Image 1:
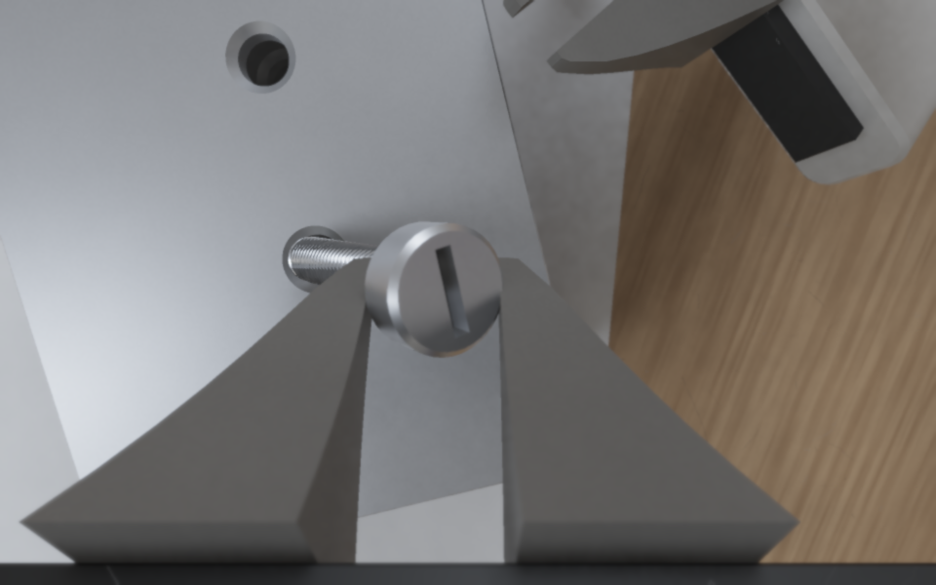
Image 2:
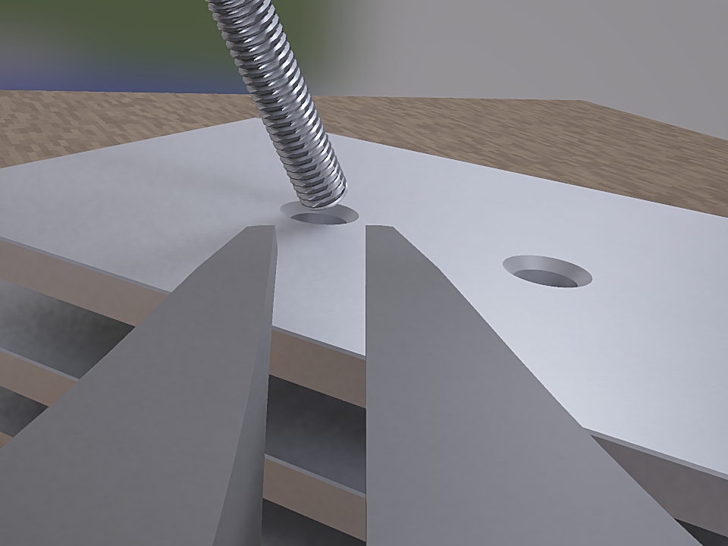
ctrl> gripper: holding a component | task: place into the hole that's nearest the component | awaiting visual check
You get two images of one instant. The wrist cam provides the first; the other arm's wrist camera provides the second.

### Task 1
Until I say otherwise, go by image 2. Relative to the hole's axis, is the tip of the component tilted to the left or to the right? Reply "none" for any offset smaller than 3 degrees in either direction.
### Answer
right
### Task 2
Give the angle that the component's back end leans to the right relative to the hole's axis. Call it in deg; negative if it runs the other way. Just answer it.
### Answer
-23
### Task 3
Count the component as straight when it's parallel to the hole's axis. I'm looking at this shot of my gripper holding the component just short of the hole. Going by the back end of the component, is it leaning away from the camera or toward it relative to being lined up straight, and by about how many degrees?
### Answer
Toward the camera, 24°
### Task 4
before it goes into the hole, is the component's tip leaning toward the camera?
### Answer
no
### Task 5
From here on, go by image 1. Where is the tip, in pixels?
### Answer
[309, 258]
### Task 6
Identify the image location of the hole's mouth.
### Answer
[316, 259]
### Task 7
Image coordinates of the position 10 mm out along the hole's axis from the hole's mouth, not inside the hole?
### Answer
[304, 262]
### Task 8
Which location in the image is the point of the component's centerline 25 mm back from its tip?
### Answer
[353, 268]
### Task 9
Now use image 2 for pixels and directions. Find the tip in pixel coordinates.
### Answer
[325, 195]
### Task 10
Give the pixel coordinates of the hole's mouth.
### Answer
[319, 212]
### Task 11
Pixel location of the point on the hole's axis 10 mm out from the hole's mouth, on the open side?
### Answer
[324, 161]
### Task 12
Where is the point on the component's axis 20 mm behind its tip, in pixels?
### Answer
[287, 111]
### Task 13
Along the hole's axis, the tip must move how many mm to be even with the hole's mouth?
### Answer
3.5 mm
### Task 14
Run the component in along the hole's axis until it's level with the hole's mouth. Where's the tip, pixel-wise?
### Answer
[323, 212]
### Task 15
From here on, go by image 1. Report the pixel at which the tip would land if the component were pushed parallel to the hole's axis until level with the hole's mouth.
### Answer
[313, 257]
